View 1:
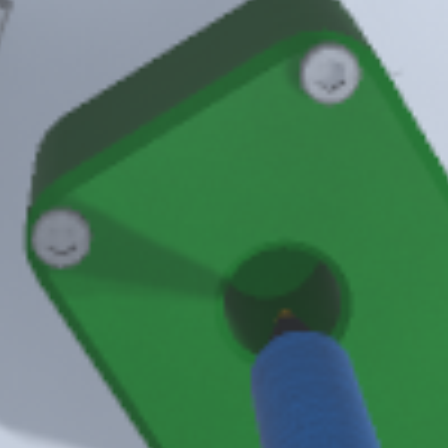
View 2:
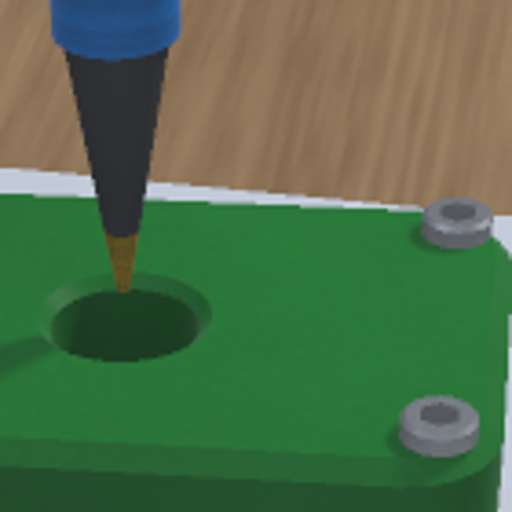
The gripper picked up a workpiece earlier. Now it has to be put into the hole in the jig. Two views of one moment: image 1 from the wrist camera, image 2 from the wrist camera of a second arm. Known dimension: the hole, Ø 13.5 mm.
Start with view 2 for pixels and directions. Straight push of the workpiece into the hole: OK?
Yes. It's lined up and straight, so guide it straight in.
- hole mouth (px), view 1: (282, 307)
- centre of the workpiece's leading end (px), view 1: (284, 313)
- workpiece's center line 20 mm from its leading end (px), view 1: (298, 368)
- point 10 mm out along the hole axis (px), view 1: (289, 332)
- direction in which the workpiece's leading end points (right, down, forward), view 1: [-0.01, -0.33, 0.94]
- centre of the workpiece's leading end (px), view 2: (123, 289)
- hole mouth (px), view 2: (124, 316)
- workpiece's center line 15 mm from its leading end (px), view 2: (119, 133)
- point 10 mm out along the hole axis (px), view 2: (121, 214)
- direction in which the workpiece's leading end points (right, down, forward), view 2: [0.03, 0.74, 0.67]
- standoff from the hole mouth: 2.7 mm
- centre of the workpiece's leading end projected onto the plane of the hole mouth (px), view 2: (124, 315)
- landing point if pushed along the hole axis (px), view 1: (283, 306)
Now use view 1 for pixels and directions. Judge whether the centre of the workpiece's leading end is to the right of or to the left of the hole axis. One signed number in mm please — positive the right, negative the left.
0.0
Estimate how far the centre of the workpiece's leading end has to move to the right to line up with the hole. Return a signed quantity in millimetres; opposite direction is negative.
0.0
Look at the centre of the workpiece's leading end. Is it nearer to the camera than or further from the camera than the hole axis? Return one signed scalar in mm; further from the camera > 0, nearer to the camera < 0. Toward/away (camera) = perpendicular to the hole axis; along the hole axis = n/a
0.0
